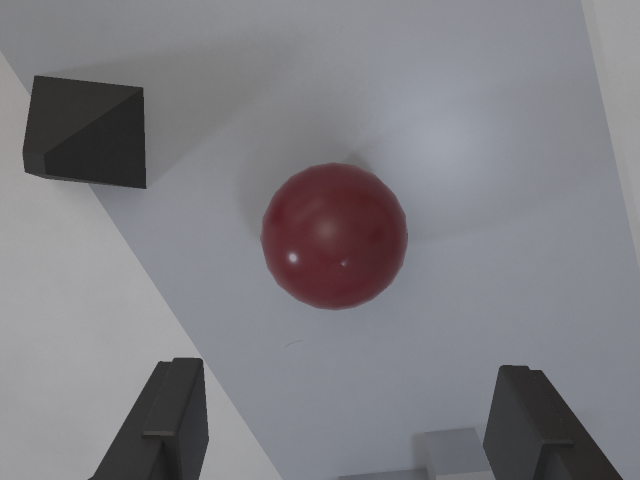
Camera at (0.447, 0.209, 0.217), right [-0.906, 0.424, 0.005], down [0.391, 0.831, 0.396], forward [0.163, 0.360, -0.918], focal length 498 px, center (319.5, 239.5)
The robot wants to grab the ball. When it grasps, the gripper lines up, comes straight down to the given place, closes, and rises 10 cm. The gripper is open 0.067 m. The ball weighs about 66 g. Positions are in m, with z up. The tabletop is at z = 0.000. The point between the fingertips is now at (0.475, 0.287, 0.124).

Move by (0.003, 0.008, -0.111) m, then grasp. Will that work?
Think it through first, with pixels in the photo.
Open fingertips: (259, 244) and (409, 248)
Their height above the table: 0.014 m
Way in: clear.
The fingers overlap it by 0.046 m from their tips.
Width at the pads: 0.059 m
Once gripped, the pads press on it head-on.
Weight: about 66 g
Center of mass: (334, 236), 0.011 m horizontally from the middle of where it's gripped
The pads can hold that.
Answer: Yes.

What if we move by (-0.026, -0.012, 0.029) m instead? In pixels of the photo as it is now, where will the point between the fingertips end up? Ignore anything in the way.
(475, 424)

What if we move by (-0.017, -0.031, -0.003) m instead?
(360, 265)
